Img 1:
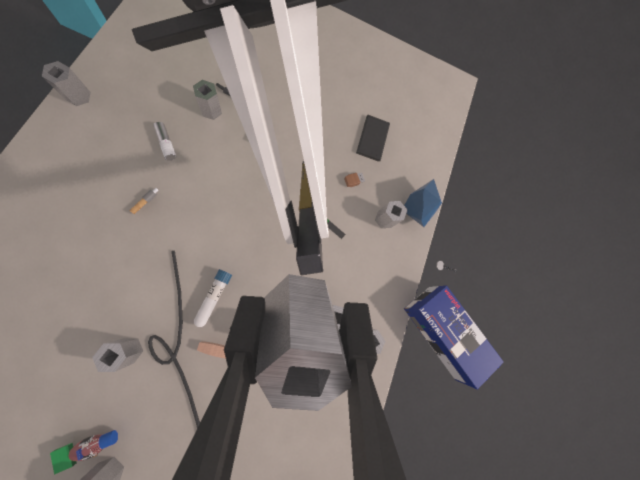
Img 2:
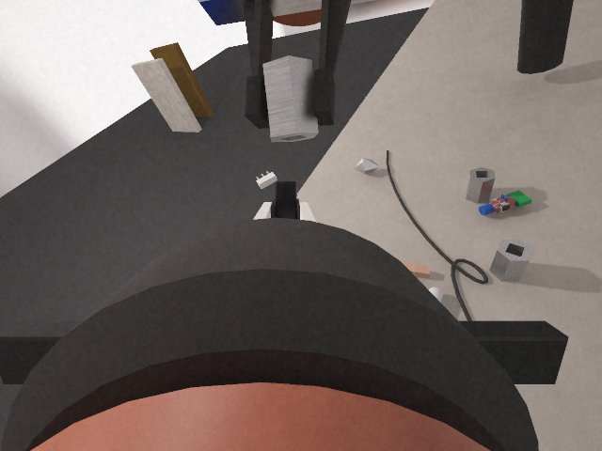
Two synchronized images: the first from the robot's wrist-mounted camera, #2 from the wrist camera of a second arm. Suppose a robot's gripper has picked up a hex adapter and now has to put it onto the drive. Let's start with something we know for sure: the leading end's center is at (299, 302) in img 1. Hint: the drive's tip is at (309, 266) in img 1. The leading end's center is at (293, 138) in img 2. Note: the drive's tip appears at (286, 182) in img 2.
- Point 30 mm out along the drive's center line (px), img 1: (309, 309)
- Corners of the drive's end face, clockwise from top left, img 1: (297, 259), (318, 256), (321, 272), (301, 275)
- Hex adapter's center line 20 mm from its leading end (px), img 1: (302, 335)
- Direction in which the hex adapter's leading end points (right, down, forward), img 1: [-0.10, -0.45, 0.89]
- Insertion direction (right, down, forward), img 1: [-0.02, -0.56, 0.83]
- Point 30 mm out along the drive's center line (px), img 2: (286, 131)
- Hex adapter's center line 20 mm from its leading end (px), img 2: (290, 103)
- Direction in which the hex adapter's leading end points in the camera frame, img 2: [0.10, 0.99, 0.13]
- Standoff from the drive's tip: 25.9 mm
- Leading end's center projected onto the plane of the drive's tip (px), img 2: (293, 181)
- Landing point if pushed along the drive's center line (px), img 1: (301, 265)
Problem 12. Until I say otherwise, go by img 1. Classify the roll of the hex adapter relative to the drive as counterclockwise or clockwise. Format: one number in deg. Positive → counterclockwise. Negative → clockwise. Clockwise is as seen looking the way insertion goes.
-25
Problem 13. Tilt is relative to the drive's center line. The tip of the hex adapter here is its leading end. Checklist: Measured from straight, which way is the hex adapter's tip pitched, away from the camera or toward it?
The tip is pitched 8° away from the camera.
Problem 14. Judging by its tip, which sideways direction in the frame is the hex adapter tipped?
Left
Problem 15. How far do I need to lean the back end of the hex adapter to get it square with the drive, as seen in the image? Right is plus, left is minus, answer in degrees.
-5°
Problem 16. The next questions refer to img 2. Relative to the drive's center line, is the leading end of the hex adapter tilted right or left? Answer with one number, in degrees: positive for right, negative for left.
6
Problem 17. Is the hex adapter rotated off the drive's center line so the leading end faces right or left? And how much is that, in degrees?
6° right
